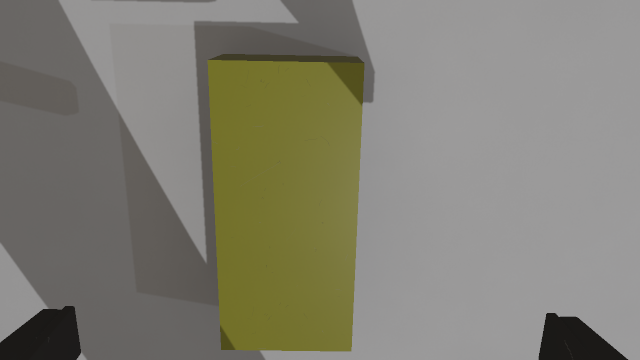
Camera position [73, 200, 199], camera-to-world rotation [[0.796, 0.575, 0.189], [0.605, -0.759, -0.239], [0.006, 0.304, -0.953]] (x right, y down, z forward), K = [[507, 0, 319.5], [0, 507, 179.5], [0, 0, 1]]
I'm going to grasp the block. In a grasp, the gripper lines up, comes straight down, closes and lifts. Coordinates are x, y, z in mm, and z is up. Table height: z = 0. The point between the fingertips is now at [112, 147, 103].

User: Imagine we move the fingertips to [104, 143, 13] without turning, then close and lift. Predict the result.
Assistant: It's held firmly, and lifts cleanly.

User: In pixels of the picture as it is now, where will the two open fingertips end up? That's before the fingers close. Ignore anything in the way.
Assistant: [160, 190] and [422, 194]

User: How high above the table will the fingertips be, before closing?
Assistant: 13 mm

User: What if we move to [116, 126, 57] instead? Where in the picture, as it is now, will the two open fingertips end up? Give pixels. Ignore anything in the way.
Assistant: [124, 296] and [442, 301]

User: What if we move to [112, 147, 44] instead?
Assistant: [159, 224] and [466, 229]
